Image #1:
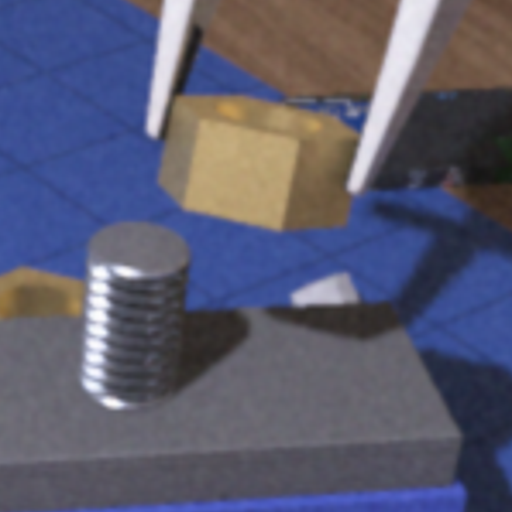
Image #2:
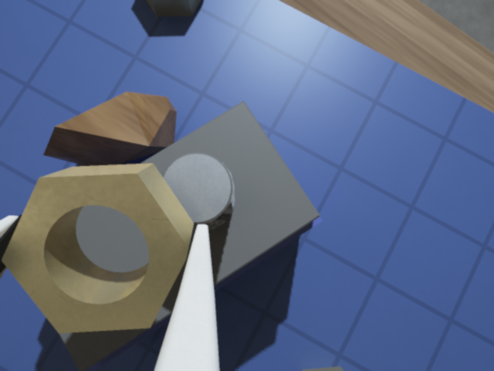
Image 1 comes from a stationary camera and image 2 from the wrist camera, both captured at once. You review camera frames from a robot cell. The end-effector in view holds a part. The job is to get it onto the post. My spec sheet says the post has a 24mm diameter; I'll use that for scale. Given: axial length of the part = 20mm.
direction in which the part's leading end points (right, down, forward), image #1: [-0.16, 0.91, 0.37]
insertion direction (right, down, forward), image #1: [-0.07, 0.77, 0.64]
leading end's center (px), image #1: (250, 205)
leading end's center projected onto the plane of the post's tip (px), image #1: (246, 240)
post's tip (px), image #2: (196, 187)

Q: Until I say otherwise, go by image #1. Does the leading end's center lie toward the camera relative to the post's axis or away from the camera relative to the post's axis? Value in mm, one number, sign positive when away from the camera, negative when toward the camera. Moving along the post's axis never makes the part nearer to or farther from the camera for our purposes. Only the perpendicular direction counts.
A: +8.0
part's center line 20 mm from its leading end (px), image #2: (97, 255)

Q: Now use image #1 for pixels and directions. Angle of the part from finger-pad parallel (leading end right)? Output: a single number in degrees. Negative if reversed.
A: +2

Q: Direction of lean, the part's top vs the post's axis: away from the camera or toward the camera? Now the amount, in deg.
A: away, 18°
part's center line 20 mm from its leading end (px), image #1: (268, 118)
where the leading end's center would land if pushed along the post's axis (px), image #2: (128, 232)
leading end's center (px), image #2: (119, 231)
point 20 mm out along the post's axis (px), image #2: (188, 177)
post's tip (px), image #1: (140, 246)

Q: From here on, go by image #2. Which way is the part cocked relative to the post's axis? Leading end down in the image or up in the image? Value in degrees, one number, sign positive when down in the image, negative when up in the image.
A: -18
